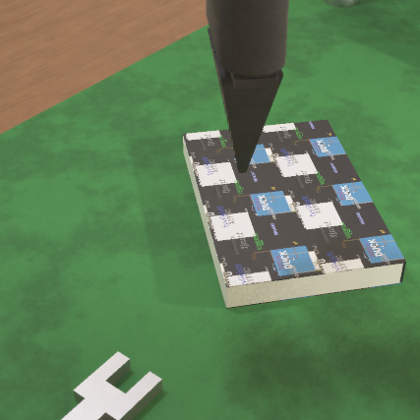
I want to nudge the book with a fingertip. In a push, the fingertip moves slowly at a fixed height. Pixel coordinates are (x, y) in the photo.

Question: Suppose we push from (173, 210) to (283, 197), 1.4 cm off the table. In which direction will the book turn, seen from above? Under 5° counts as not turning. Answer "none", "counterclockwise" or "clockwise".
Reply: none
